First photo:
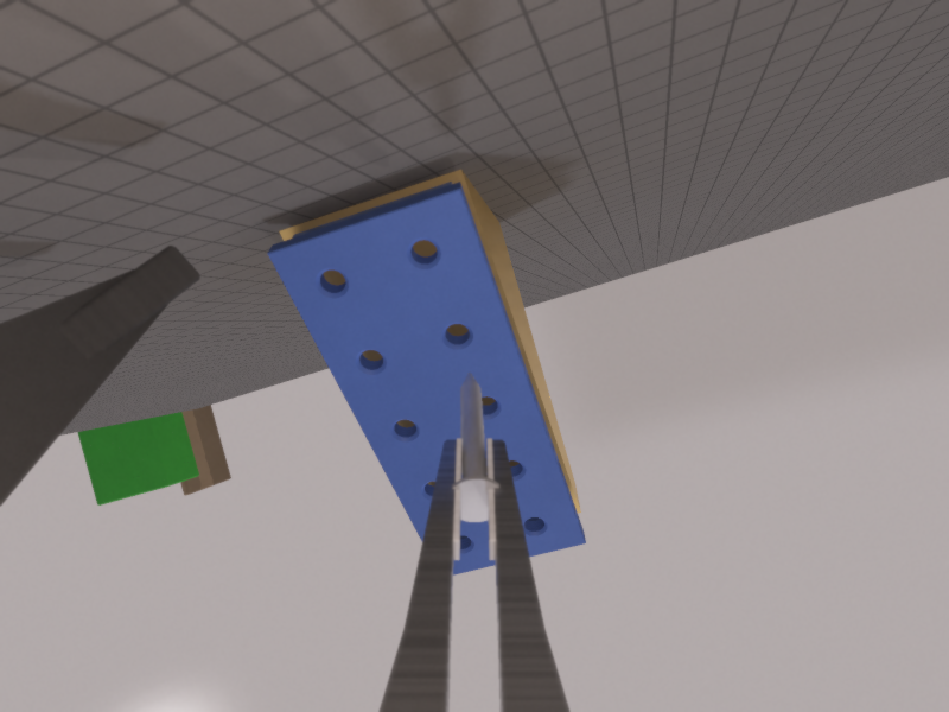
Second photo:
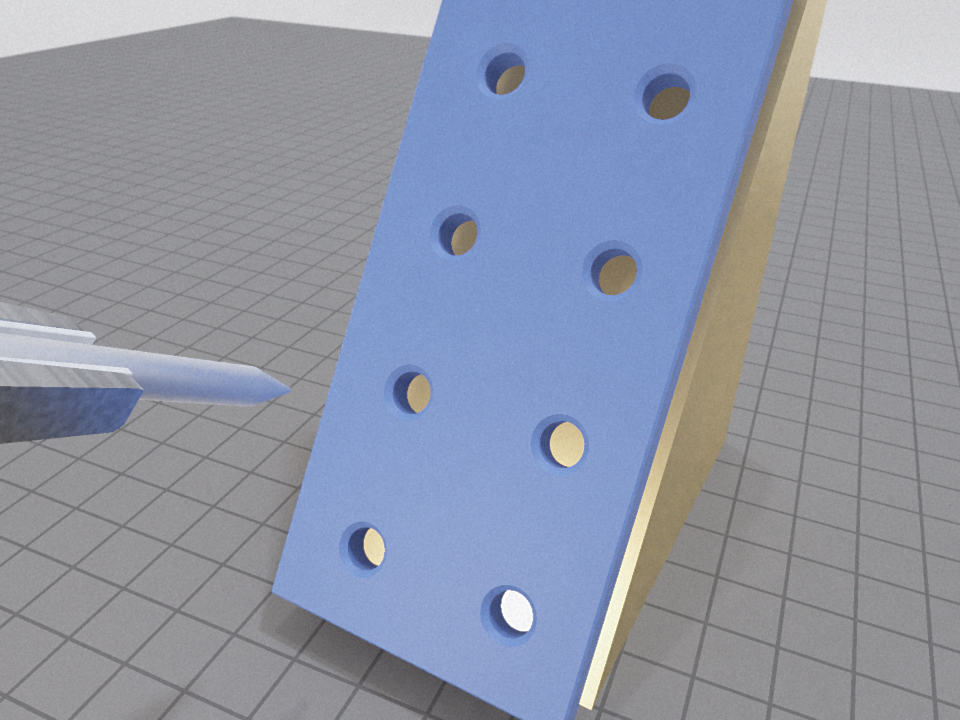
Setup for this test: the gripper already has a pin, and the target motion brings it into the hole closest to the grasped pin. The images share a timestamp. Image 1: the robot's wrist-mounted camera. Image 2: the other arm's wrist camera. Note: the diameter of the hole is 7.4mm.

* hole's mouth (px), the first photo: (457, 336)
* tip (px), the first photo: (469, 373)
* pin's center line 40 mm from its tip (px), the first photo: (474, 474)
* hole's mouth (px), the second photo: (408, 392)
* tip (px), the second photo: (288, 390)
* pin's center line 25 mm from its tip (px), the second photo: (150, 376)
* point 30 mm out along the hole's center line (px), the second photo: (302, 382)
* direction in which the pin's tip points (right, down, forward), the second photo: [0.42, 0.10, 0.90]
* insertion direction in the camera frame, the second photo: [0.40, 0.08, 0.91]
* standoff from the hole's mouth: 26.4 mm
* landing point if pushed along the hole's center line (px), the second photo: (382, 397)
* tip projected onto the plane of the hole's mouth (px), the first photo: (469, 325)

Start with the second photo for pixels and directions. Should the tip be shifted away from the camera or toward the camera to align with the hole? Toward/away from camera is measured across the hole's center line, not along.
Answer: toward

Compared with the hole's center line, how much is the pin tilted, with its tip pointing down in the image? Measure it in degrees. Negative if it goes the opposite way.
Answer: +1

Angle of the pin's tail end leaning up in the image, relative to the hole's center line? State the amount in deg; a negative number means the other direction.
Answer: +1

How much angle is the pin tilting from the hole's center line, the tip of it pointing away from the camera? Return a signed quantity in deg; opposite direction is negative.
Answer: -1
